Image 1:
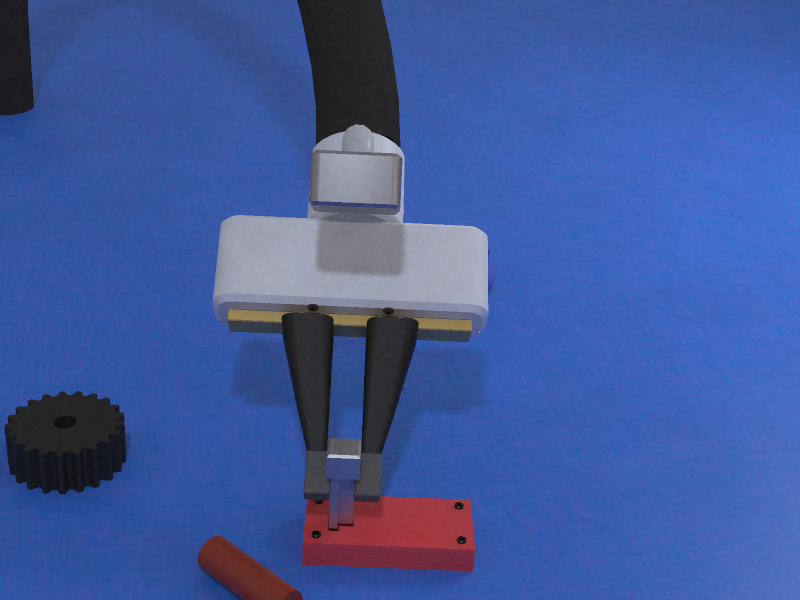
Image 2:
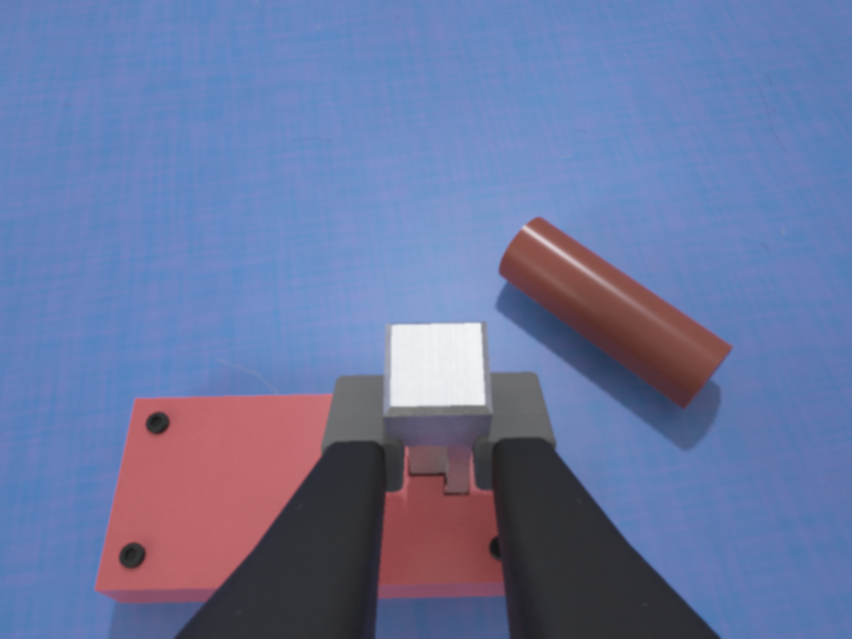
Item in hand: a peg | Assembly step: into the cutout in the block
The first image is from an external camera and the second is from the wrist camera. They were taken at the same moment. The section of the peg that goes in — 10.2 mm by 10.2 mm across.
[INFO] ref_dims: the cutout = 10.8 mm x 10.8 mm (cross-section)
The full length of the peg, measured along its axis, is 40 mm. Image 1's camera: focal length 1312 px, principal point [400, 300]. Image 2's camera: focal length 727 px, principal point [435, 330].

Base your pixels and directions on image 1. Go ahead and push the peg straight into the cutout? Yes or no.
Yes. It's lined up and straight, so push it straight in.
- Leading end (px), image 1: [341, 522]
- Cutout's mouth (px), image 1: [341, 523]
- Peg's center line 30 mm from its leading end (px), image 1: [343, 466]
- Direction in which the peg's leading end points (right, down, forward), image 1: [-0.05, 0.88, 0.47]
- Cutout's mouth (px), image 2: [438, 465]
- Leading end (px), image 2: [438, 466]
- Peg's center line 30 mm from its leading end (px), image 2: [437, 395]
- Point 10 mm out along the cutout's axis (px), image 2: [437, 445]
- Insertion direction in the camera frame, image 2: [0.01, 0.51, 0.86]
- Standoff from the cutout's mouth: 0 mm
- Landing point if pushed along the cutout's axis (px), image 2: [438, 466]
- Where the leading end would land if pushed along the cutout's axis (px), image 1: [340, 522]
